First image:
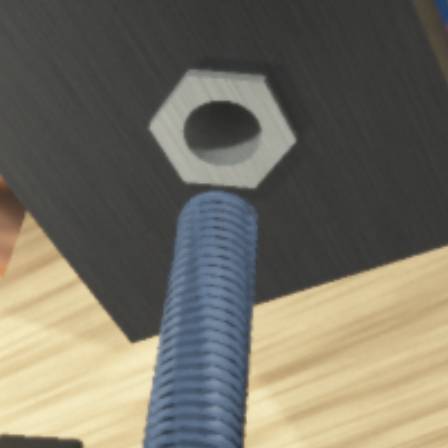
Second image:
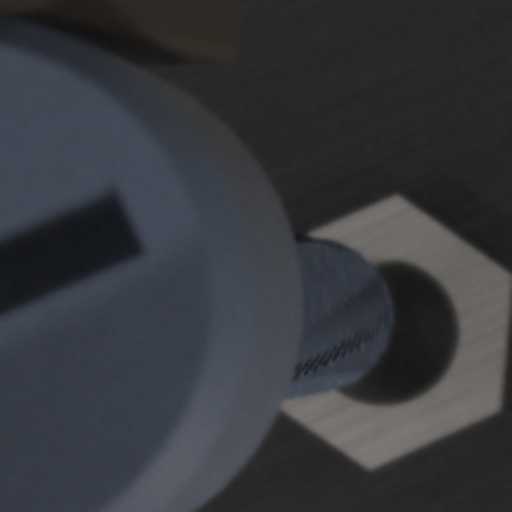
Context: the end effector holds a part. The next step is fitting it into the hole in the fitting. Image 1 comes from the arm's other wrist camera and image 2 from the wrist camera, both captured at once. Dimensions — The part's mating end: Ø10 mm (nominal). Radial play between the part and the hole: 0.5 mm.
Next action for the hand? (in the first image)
Shift the part 1.1 mm left and 0.7 mm away from the camera. Then guide it straight in.
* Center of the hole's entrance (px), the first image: (222, 134)
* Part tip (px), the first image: (219, 221)
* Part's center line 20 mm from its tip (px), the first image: (205, 339)
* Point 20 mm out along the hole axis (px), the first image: (209, 224)
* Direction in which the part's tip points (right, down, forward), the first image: [0.05, -0.68, 0.73]
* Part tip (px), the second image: (315, 316)
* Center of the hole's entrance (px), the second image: (383, 332)
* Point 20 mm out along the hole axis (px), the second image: (323, 334)
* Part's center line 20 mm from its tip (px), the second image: (228, 312)
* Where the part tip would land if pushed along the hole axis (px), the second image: (376, 316)
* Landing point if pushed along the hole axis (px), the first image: (230, 131)
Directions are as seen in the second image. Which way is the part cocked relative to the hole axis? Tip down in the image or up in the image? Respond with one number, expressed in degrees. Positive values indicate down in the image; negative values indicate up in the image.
0
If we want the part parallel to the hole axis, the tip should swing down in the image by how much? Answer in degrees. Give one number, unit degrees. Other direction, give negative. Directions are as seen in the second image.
0
